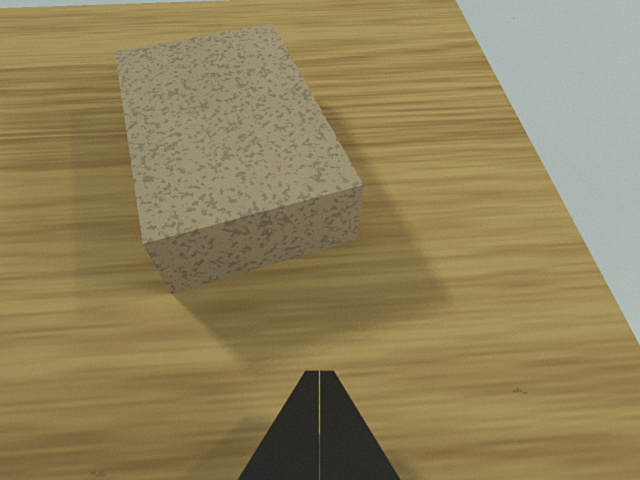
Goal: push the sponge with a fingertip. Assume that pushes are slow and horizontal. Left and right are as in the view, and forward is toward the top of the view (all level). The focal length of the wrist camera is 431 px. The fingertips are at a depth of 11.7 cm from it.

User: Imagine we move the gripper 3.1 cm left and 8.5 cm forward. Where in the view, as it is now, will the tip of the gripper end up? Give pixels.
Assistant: (240, 173)

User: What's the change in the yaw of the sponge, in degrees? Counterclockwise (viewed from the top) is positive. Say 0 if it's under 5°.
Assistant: 0

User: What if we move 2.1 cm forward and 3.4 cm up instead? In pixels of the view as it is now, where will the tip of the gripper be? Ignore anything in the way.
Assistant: (319, 266)

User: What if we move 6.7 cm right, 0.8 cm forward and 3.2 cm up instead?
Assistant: (621, 320)

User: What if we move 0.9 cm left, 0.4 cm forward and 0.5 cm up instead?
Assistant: (287, 379)
